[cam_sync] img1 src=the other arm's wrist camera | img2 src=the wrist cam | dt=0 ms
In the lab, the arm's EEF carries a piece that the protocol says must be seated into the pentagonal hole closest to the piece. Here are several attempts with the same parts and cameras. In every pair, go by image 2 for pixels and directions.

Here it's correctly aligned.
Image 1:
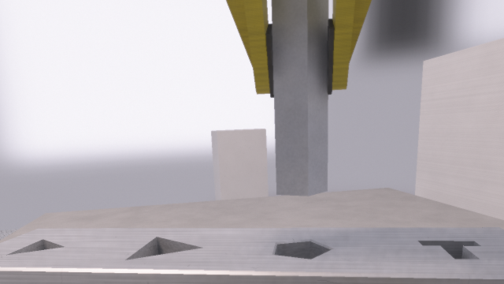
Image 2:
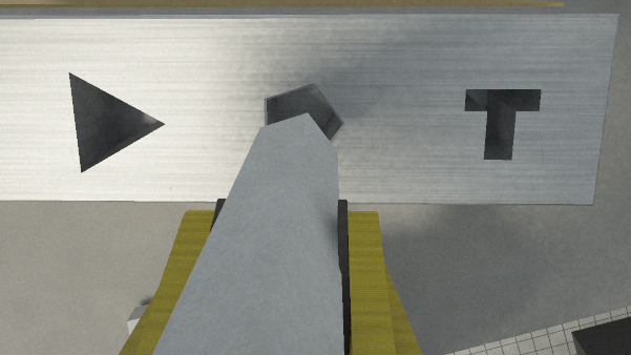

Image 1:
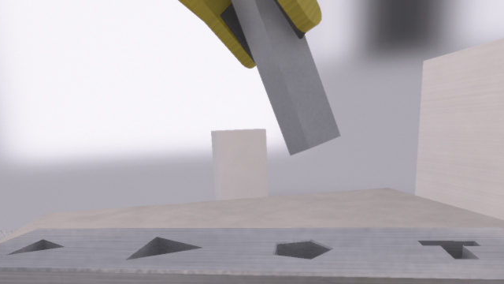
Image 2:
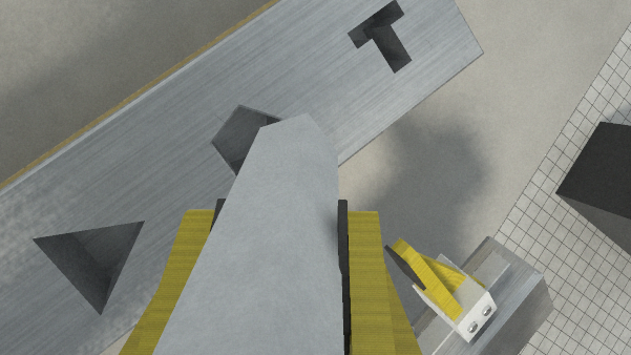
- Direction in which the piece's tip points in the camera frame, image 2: [0.03, -0.23, 0.97]
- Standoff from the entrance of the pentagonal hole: 37 mm
